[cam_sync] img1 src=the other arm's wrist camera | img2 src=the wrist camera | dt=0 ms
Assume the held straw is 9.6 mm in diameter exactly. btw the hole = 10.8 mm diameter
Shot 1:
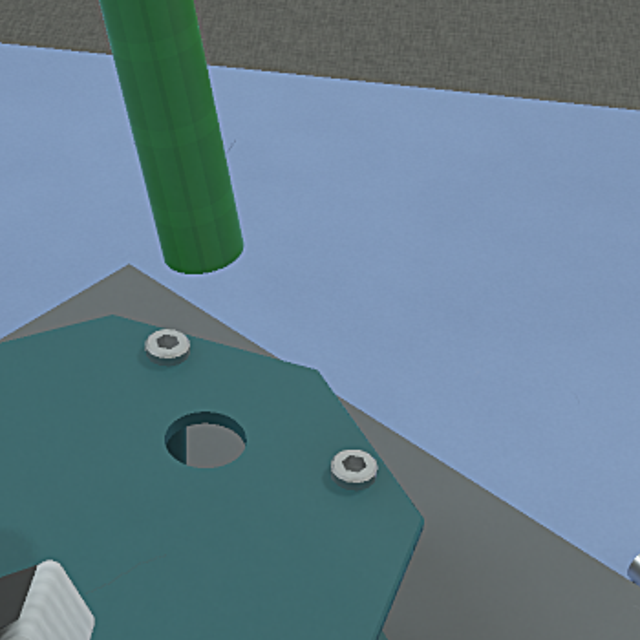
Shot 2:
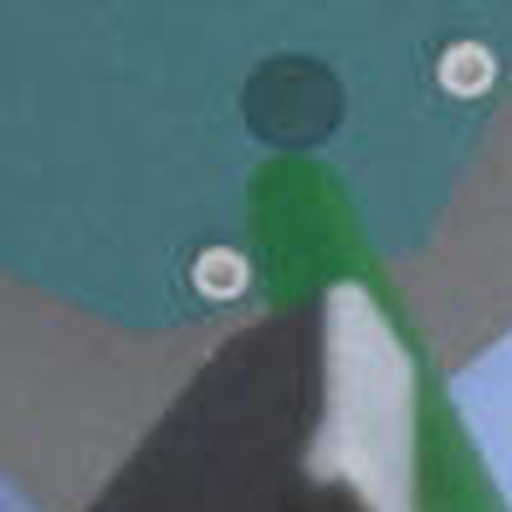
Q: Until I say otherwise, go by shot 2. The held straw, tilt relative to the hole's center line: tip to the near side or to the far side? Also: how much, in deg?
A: far side, 11°

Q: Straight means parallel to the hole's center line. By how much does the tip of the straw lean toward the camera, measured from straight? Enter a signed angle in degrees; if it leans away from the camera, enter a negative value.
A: -11°

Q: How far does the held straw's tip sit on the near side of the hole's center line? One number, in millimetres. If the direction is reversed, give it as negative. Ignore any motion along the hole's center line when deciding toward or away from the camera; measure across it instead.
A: 0.3

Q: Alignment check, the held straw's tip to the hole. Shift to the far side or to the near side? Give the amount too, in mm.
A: far side, 0.3 mm

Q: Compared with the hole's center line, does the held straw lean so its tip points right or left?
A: left

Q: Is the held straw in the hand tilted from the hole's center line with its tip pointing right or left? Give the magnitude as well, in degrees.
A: left, 4°
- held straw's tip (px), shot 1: (203, 250)
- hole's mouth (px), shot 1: (205, 439)
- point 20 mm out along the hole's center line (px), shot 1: (205, 321)
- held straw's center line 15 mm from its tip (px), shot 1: (178, 138)
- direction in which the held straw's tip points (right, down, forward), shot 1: [0.12, 0.74, 0.67]
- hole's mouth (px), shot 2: (292, 102)
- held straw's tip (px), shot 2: (294, 205)
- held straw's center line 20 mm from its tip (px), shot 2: (310, 246)
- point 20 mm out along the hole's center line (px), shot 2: (290, 168)
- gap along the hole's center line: 30.5 mm
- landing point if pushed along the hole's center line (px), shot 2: (297, 99)
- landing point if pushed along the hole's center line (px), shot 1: (203, 436)
